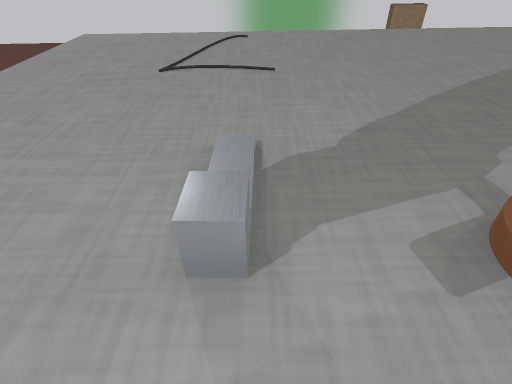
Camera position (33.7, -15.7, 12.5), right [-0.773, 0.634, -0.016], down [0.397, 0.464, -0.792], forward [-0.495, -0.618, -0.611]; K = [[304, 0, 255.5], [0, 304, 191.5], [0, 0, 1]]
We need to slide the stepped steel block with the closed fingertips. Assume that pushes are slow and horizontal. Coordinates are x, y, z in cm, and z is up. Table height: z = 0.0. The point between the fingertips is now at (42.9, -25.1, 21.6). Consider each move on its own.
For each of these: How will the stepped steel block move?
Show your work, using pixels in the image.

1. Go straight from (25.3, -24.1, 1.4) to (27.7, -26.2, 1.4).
Center of mass: (224, 197)
Path: (281, 221) to (221, 221)
Looking along the push, its line passes 2.1 cm left of the center of mass.
Pushing on the left turns it clockwise.
Answer: It slides, and turns clockwise by about 20° (seen from above).

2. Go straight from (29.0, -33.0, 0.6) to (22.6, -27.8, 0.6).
Center of mass: (224, 197)
Path: (148, 185) to (273, 183)
Looking along the push, its line passes 2.4 cm left of the center of mass.
Pushing on the left turns it clockwise.
Answer: It slides, and turns clockwise by about 50° (seen from above).
